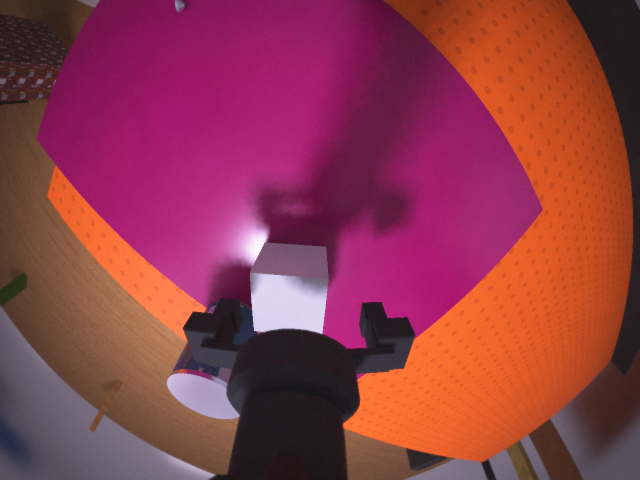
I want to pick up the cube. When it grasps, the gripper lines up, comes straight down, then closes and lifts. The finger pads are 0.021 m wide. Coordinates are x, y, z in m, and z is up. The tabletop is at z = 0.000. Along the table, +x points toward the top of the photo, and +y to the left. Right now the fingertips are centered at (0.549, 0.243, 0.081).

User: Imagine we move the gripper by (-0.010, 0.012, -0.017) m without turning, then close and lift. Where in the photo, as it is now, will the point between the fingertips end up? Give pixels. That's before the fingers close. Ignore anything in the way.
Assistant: (287, 309)

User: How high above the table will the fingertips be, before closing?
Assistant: 0.064 m

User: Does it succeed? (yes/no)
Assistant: no
